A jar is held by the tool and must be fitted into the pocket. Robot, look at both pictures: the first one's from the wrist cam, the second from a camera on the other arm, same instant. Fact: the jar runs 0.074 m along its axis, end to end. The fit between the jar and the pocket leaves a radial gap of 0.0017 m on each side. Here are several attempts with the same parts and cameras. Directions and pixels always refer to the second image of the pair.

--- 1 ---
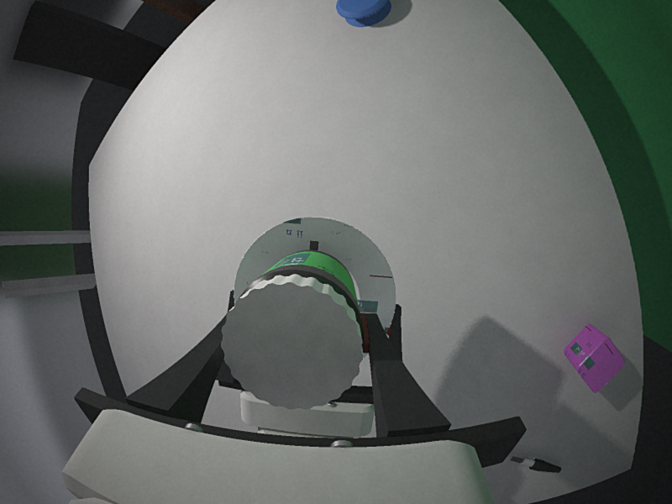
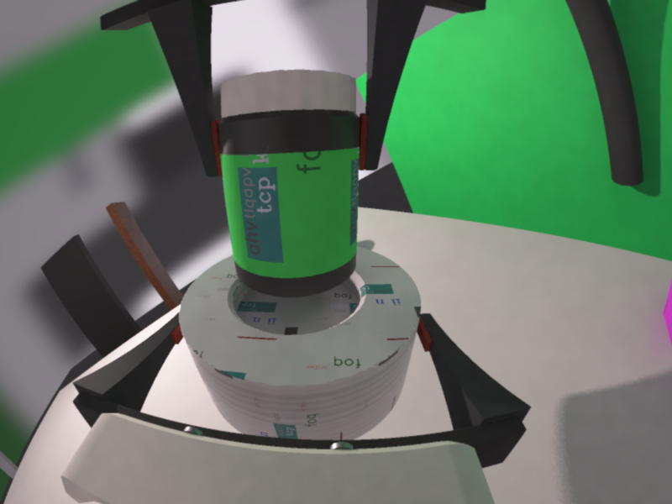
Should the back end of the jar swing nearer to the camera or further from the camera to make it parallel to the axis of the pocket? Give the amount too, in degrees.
0°
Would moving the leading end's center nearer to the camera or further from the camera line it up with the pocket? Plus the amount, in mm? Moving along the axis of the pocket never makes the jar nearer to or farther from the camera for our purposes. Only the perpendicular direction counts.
Nearer, 6.6 mm
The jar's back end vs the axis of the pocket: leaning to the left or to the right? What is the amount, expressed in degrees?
0°
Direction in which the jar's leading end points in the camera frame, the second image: [0.00, 0.90, 0.43]

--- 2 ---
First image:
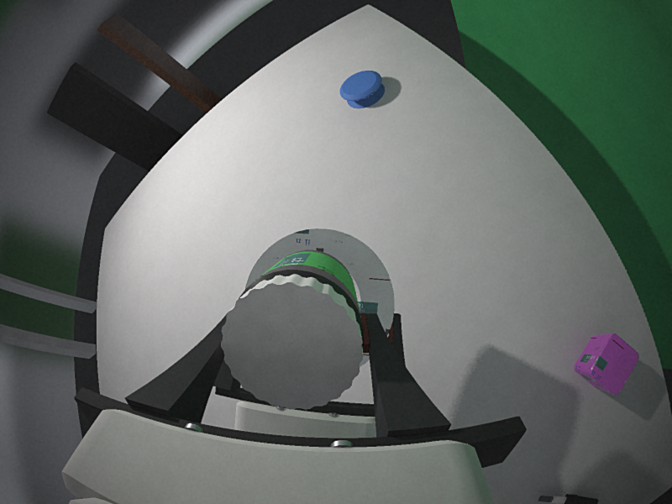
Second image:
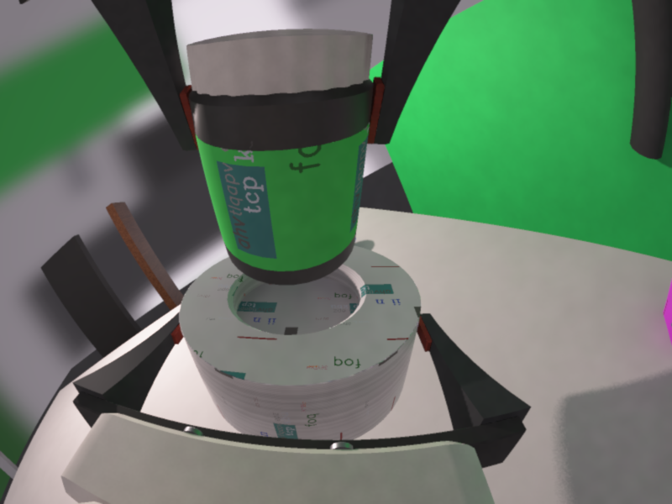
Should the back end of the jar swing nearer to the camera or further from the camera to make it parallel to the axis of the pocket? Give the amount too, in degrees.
Further, 21°
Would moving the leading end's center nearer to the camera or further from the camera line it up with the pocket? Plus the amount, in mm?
Nearer, 3.7 mm
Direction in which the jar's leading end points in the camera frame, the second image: [-0.05, 0.69, 0.72]
